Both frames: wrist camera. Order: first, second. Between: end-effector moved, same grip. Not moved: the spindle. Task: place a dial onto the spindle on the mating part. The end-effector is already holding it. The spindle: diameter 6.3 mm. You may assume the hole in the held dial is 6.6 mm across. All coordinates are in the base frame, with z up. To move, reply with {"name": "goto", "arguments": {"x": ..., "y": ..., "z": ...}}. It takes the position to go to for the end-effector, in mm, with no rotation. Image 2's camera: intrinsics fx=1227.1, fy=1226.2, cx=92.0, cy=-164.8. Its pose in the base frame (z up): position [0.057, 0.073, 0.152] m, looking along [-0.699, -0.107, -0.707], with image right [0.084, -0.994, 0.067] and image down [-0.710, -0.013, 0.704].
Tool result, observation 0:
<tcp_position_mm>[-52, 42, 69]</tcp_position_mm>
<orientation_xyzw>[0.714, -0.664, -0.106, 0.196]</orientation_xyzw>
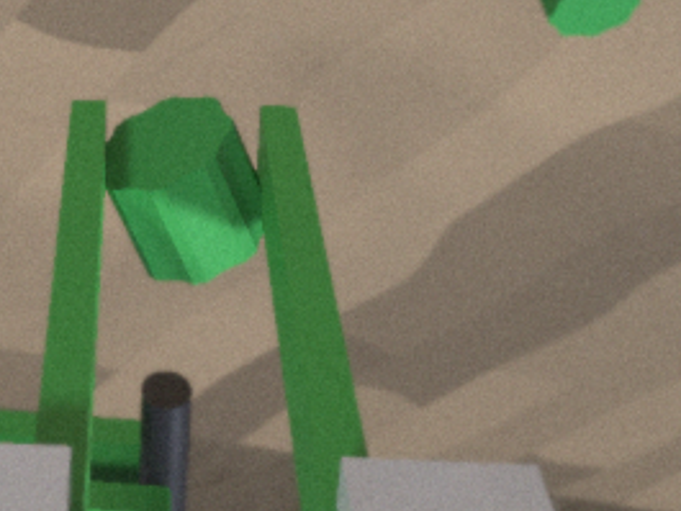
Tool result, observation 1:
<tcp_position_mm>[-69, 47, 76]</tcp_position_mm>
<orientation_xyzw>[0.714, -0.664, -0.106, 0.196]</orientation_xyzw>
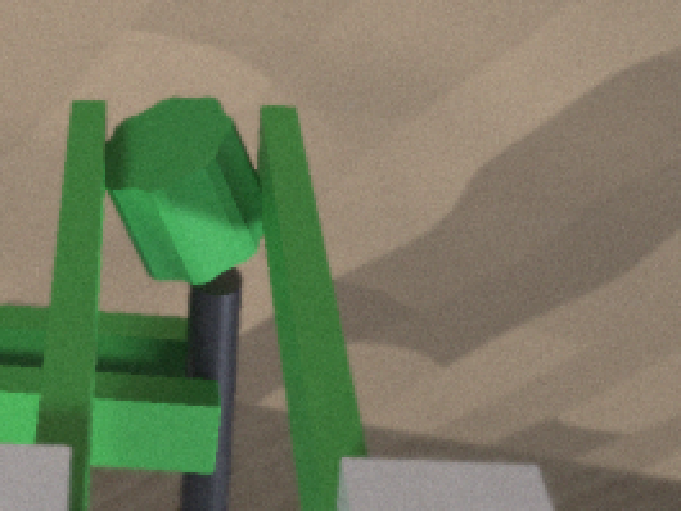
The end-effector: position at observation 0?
[-52, 42, 69]
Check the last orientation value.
[0.714, -0.664, -0.106, 0.196]
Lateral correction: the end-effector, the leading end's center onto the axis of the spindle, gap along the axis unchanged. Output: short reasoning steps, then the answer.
Now at [-69, 47, 76]
Move by [0, -1, 1]
x: -69 + 0 = -69
y: 47 - 1 = 46
z: 76 + 1 = 77
Final answer: {"name": "goto", "arguments": {"x": -69, "y": 46, "z": 77}}
